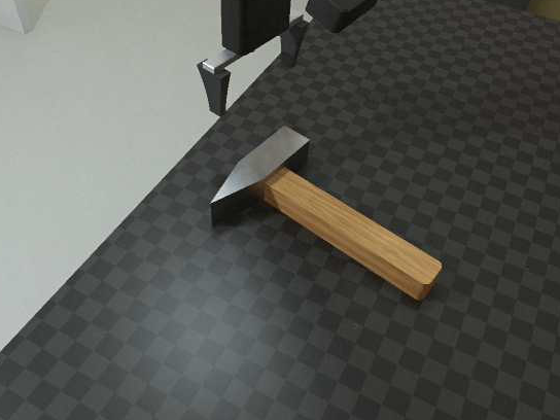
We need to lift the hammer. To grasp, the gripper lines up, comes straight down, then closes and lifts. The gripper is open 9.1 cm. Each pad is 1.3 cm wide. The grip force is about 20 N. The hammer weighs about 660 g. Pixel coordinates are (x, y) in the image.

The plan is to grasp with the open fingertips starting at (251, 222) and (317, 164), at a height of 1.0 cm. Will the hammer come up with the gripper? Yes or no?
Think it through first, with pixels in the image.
Way in: clear.
The fingers overlap it by 1.2 cm from their tips.
Width at the pads: 2.5 cm
Once gripped, the pads press on it head-on.
Weight: about 660 g
Center of mass: (270, 175), 2.1 cm horizontally from the middle of where it's gripped
The pads can hold that.
Answer: Yes
